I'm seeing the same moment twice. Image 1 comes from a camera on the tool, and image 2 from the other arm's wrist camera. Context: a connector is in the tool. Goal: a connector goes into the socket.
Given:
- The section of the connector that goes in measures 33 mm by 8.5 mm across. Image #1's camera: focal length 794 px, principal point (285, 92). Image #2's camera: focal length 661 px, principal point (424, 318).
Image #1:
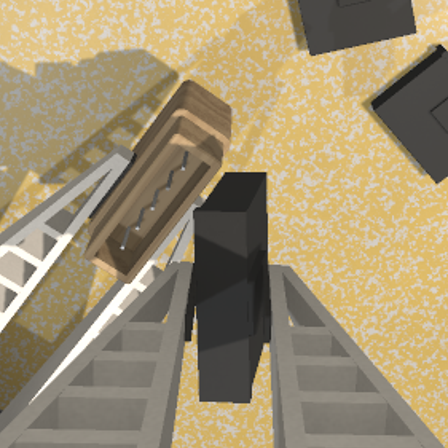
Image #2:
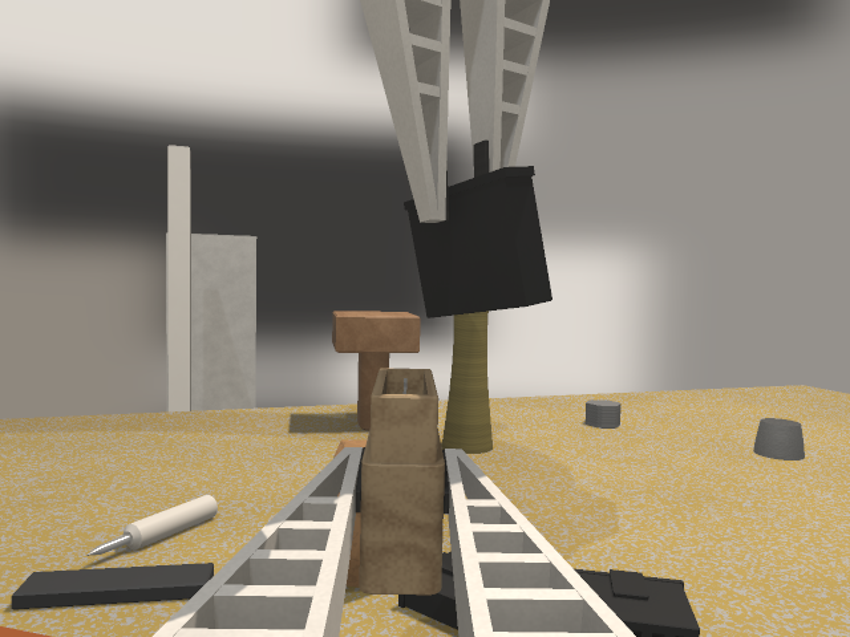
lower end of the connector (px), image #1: (247, 249)
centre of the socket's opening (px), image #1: (151, 211)
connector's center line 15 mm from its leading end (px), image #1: (235, 277)
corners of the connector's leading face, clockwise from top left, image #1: (225, 171), (266, 172), (269, 325), (229, 323)
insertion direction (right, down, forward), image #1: [-0.04, -0.29, 0.96]
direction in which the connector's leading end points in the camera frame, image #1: [0.11, -0.16, 0.98]
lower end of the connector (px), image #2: (485, 310)
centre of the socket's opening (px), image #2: (405, 380)
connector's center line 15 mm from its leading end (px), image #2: (474, 246)
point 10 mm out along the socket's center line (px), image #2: (406, 334)
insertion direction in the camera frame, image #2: [-0.03, 1.00, 0.06]
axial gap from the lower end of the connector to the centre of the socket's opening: 15.0 mm
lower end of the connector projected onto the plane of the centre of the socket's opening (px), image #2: (483, 374)
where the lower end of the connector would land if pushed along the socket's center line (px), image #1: (247, 217)
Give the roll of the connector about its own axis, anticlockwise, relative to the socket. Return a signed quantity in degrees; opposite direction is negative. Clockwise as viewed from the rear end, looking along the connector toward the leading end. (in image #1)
38
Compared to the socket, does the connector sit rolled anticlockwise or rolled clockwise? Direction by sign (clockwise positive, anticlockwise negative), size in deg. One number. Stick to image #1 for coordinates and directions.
-38
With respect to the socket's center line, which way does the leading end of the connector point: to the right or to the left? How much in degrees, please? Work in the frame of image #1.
10 degrees right
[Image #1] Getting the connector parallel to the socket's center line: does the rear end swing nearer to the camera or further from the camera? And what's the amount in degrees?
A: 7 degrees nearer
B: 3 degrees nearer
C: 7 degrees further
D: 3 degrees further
C
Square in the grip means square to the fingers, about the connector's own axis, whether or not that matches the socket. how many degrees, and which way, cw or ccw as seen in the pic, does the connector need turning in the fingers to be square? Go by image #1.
4° cw
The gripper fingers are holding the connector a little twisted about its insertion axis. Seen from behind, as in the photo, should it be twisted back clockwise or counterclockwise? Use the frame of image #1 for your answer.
Clockwise
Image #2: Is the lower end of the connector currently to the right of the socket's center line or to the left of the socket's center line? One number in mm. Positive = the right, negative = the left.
17.5
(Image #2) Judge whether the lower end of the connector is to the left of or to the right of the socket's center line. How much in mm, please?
17.5 mm right
